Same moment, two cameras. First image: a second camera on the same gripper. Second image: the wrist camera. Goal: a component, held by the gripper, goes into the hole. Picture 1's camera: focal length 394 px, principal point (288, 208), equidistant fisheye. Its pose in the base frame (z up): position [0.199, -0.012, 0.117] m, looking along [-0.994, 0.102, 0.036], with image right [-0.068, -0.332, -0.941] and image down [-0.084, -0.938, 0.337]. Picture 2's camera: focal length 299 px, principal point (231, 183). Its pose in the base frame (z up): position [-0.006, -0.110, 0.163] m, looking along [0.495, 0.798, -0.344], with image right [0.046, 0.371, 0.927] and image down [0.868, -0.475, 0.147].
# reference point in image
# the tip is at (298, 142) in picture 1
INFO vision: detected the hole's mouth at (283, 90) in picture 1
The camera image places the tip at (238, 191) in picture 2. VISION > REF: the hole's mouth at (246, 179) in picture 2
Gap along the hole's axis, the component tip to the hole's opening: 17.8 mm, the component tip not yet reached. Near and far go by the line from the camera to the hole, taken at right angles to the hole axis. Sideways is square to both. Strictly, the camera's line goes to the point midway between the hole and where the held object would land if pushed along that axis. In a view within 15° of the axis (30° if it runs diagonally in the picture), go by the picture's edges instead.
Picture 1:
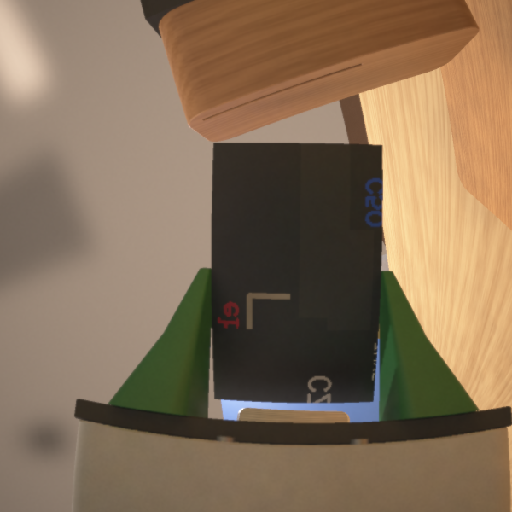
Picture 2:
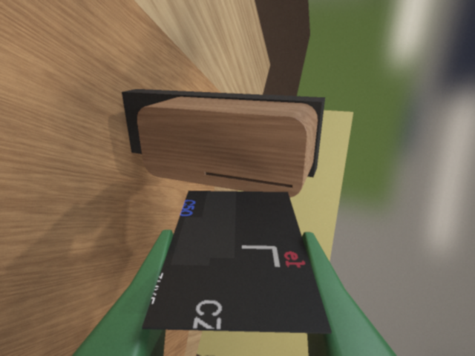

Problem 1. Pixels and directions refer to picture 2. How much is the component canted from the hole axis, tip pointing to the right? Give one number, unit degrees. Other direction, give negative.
-17
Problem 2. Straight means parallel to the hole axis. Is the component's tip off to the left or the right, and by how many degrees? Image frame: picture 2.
The left, 17°
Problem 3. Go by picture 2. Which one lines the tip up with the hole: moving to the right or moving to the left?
left
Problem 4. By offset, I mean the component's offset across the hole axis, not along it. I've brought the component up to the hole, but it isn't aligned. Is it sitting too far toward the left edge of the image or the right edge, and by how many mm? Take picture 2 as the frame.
The right edge, 1 mm
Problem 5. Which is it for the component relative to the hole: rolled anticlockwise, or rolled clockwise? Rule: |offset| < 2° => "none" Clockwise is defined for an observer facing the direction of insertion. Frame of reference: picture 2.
none
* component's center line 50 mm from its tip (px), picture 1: (295, 301)
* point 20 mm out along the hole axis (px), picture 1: (304, 147)
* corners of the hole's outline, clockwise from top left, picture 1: (204, 118), (360, 63), (360, 65), (206, 119)
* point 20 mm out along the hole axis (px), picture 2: (234, 193)
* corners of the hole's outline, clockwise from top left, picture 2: (205, 172), (291, 185), (291, 187), (205, 174)
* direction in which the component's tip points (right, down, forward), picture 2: [0.03, -0.44, 0.90]
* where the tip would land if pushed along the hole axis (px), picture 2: (248, 179)
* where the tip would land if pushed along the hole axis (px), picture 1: (279, 92)
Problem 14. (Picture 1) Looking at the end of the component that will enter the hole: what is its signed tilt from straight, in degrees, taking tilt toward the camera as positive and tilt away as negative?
-2°
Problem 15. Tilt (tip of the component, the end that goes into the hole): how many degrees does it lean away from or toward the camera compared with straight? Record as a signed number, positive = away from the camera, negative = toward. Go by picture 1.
2°
